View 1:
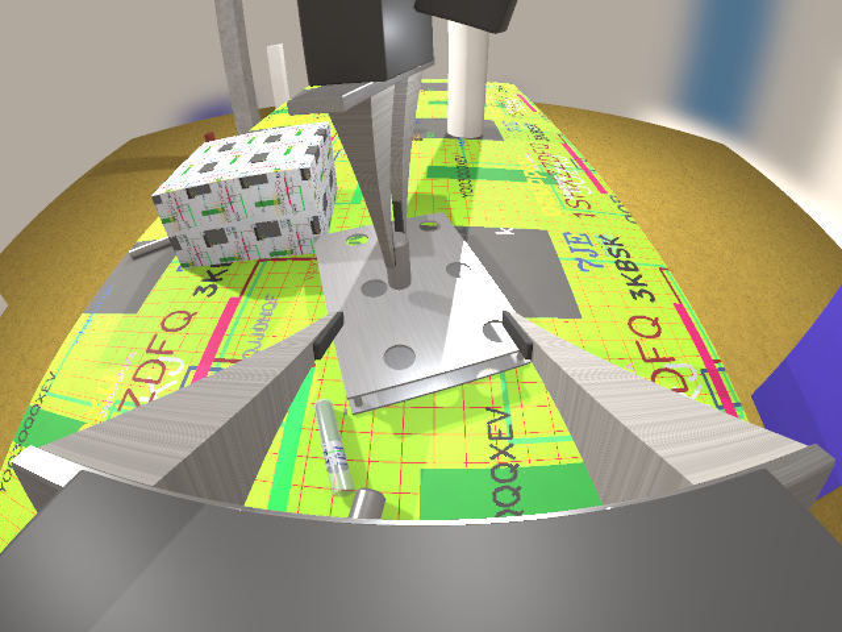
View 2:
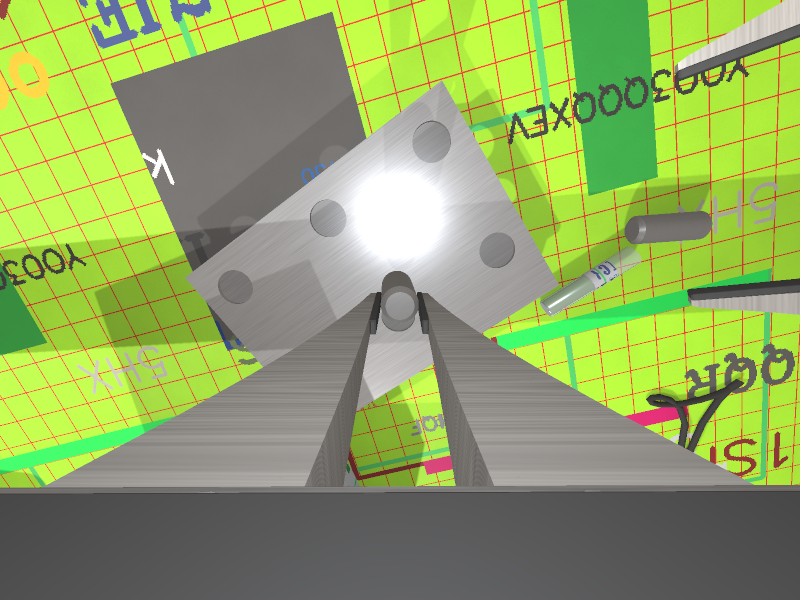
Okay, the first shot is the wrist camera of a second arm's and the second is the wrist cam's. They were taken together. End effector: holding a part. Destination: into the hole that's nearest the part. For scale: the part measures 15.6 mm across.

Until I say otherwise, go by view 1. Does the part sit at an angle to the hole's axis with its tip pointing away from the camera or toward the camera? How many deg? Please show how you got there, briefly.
Tip at [400, 284]
30 mm back along its center line: [396, 248]
If it were straight, that would be at [398, 247]
The difference has a component of 0.9 px toward the camera
At about 0.93 px/mm, that's 0.9 / 0.93 = 1.0 mm
Its back end leans asin(1.0 / 30) = 2° that way, so its tip points away from the camera
Answer: 2° away
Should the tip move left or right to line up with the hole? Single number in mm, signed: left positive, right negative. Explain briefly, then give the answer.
Tip at [400, 284], hole at [374, 288]
Gap along the axis ≈ 7.6 mm
Pushed straight in, it lands at [400, 292]
Its miss has a component of 25.8 px right
Scale that way ≈ 1.44 px/mm
Offset = 25.8 / 1.44 = 17.9 mm
Answer: +17.9
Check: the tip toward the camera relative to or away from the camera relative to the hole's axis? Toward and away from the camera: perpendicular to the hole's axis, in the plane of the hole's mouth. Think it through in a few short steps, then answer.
View 1: tip at [400, 284], hole at [374, 288]
View 2: tip at [396, 284], hole at [398, 315]
Let g be the gap along the axis, d the offset away from view 1's camera, and s the offset to the right in view 1
s ≈ 17.9 mm
In view 1 it looks 0.6 mm out along the axis: 0.75 g + 0.66 d - 0.03 s = 0.6
In view 2 it looks -0.9 mm across the axis (right is positive): -0.92 d - 0.4 s = -0.9
Solving: g = 7.5 mm, d = -6.8 mm
Answer: toward
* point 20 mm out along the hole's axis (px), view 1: [371, 265]
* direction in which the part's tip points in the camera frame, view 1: [0.02, 0.66, 0.75]
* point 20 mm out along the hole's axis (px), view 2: [398, 327]
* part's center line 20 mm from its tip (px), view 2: [398, 294]
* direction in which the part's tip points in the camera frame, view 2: [-0.04, -0.26, 0.96]
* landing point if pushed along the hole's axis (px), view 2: [396, 282]
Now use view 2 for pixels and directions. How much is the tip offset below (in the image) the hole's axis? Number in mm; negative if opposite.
-19.2
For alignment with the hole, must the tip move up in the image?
no
